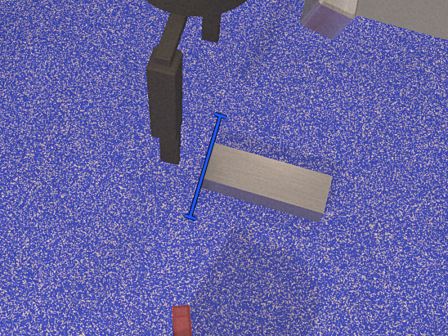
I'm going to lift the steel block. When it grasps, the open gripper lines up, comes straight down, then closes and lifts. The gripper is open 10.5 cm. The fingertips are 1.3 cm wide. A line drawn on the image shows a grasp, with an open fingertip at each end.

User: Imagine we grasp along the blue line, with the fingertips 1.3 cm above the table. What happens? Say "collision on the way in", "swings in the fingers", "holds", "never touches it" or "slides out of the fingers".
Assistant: swings in the fingers
